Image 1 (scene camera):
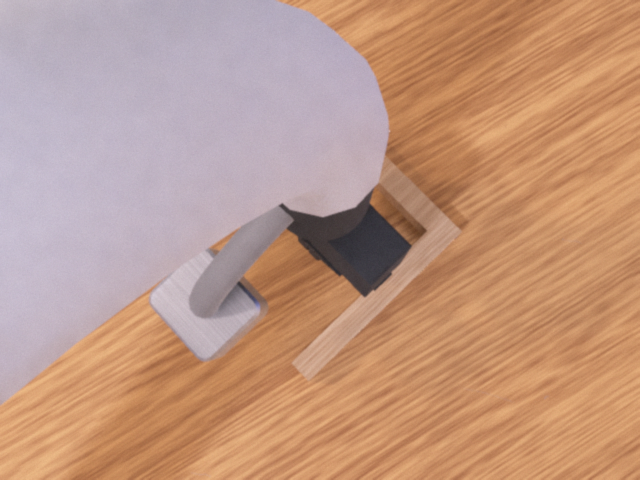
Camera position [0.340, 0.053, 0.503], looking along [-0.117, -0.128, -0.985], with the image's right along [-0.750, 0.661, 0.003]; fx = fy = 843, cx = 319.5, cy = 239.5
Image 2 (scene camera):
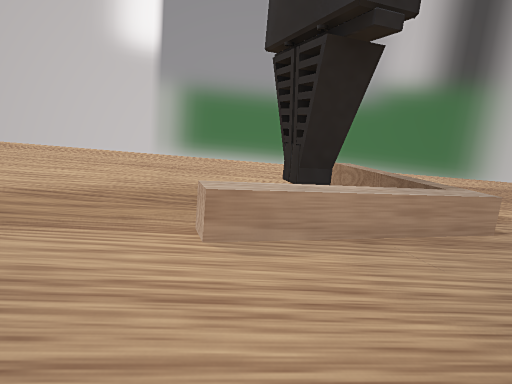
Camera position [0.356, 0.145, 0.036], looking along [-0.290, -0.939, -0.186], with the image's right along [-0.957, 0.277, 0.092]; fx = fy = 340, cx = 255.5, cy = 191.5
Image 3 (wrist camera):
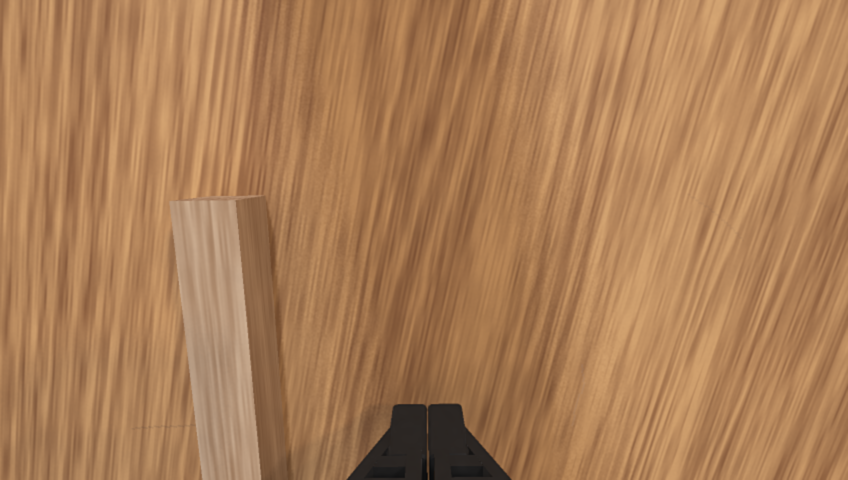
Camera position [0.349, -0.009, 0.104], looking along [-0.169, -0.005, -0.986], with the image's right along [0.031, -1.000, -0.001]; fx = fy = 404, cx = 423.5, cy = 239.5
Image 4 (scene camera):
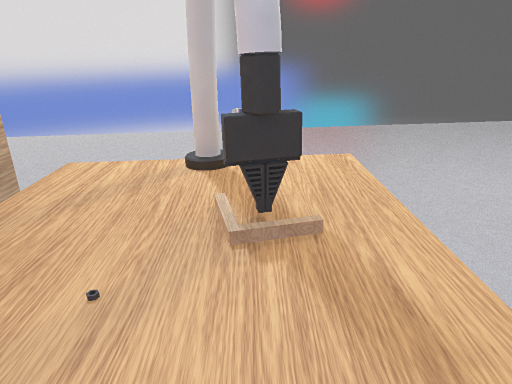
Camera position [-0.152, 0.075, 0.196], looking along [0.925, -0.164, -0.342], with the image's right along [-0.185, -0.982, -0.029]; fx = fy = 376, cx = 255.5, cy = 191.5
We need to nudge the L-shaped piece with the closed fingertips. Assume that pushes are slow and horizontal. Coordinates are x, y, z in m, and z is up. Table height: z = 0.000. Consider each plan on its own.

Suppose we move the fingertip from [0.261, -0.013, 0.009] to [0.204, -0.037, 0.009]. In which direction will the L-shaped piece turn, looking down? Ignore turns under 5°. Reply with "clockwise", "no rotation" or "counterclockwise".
clockwise

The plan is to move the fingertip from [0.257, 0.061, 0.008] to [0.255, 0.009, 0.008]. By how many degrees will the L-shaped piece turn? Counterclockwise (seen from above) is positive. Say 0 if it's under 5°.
0

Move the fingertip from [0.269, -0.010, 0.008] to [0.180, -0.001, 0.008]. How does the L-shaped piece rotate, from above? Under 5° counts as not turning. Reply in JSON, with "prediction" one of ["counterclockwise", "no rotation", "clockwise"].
{"prediction": "clockwise"}

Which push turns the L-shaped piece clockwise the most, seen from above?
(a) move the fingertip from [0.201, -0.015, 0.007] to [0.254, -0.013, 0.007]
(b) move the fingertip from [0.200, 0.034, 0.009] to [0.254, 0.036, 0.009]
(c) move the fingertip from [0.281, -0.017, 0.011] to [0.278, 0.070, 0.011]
(b)

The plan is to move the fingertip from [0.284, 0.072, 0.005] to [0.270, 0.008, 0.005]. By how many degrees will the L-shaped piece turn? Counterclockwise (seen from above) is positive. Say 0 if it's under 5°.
-10
